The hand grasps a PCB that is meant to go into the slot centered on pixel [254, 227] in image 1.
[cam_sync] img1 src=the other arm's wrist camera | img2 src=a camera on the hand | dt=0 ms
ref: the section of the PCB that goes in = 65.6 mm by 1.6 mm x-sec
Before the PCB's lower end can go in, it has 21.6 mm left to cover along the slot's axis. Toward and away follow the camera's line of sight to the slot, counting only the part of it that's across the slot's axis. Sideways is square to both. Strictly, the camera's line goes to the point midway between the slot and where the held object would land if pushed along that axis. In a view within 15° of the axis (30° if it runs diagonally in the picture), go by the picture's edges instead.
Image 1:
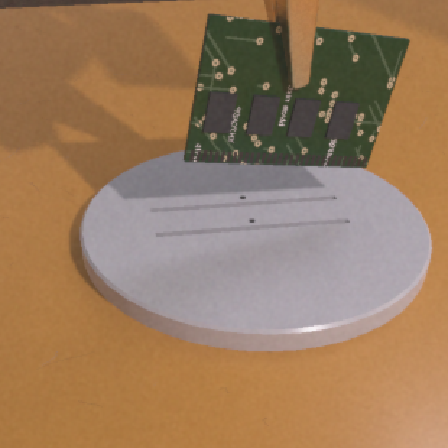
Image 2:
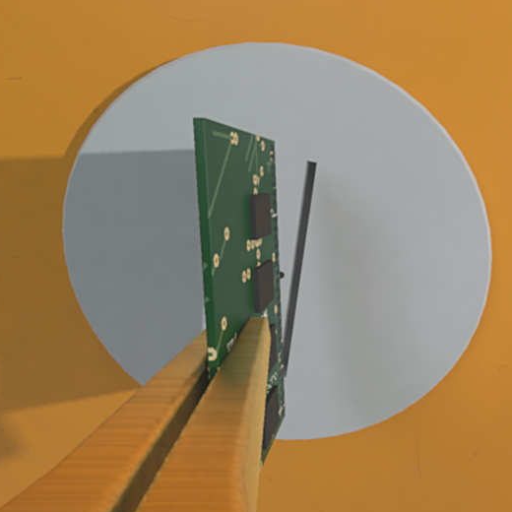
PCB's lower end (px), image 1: [279, 164]
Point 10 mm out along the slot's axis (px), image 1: [256, 200]
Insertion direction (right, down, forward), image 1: [-0.03, 0.71, 0.70]
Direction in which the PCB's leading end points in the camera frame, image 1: [-0.20, 0.74, 0.65]
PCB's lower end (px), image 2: [276, 283]
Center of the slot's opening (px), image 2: [295, 277]
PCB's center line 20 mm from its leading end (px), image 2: [252, 306]
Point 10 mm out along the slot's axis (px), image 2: [288, 291]
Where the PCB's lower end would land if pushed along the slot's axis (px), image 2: [295, 252]
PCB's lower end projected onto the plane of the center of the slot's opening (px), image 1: [274, 224]
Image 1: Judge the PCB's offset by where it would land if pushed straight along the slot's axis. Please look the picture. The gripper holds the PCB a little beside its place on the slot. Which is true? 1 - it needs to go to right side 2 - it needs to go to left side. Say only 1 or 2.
2
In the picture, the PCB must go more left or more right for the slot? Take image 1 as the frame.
More left
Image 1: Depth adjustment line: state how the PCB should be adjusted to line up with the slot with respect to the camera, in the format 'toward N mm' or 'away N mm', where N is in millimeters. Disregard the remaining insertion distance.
toward 2.9 mm
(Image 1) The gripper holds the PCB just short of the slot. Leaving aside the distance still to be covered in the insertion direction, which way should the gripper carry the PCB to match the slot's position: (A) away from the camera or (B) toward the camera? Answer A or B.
B
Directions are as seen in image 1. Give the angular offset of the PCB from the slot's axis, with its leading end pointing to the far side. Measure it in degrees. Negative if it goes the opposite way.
-4
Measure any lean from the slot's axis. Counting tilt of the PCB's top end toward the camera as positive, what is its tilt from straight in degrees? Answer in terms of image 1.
-4°
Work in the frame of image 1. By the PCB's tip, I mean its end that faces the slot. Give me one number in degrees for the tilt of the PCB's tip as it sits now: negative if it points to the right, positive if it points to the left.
+10°
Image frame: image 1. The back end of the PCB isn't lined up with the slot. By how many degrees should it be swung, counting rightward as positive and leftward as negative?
-10°
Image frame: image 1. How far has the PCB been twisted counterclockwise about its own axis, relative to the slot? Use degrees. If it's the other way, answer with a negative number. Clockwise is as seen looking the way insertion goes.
11
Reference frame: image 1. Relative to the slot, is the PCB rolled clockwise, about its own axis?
No
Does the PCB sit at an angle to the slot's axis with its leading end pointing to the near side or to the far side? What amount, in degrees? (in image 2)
10° to the far side
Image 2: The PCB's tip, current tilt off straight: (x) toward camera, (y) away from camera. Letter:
y
